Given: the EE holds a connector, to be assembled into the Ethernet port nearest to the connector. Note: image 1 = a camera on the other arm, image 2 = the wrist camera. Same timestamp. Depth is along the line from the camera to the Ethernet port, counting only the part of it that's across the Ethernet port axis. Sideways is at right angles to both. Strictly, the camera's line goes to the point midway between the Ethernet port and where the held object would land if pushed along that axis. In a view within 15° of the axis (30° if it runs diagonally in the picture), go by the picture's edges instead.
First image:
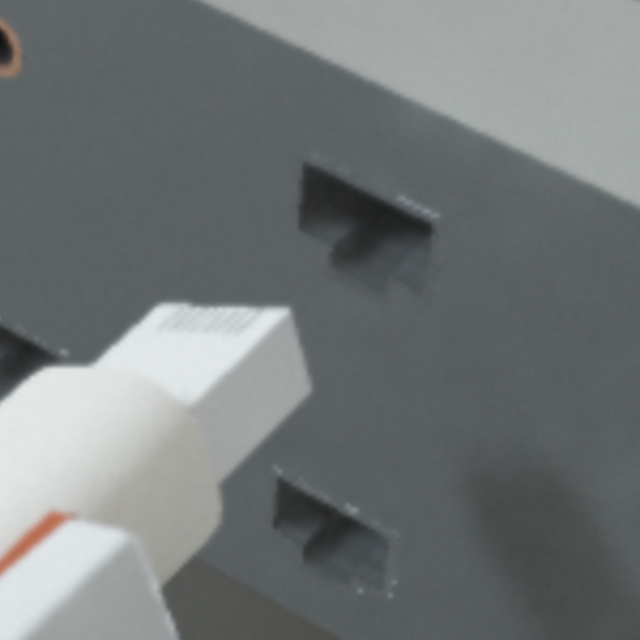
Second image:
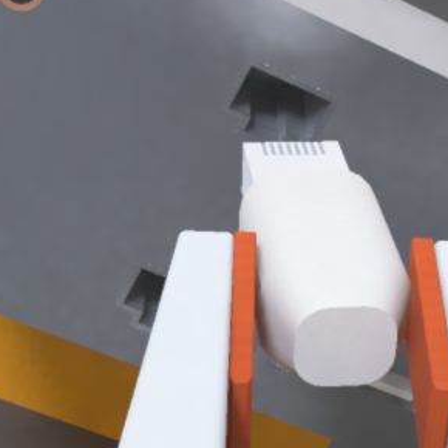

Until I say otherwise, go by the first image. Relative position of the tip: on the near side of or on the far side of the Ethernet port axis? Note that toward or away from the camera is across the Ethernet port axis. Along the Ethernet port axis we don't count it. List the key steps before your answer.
The first image: tip at (237, 345), Ethernet port at (364, 227)
The second image: tip at (289, 165), Ethernet port at (280, 105)
Let g be the gap along the axis, d the offset away from the first image's camera, and s the offset downward in the first image
s ≈ -0.1 mm
In the first image it looks 12.5 mm out along the axis: 0.75 g + 0.66 d = 12.5
In the second image it looks 0.7 mm across the axis (right is positive): -0.87 d + 0.5 s = 0.7
Solving: g = 17.4 mm, d = -0.9 mm
Answer: near side
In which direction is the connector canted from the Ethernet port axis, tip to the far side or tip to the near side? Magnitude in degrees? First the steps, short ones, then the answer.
If it were straight, the connector would be seen about 53° from end-on
It's seen about 46° from end-on
Its tail end leans 53 - 46 = 7° to the near side, so its tip points to the far side
Answer: 7° to the far side
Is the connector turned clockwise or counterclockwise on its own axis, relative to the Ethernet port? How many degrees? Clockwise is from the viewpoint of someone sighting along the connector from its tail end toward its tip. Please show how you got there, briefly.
Across its tip, its midline runs from (221, 292) to (252, 397)
Matched to the Ethernet port, that would run from (243, 297) to (231, 391)
So it's rolled about 24° counterclockwise
Answer: 24° counterclockwise
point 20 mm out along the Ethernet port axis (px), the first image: (213, 369)
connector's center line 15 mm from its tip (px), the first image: (124, 452)
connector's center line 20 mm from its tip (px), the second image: (313, 243)
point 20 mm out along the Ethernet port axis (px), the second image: (284, 179)
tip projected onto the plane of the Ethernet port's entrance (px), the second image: (285, 101)
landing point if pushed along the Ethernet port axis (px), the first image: (369, 221)
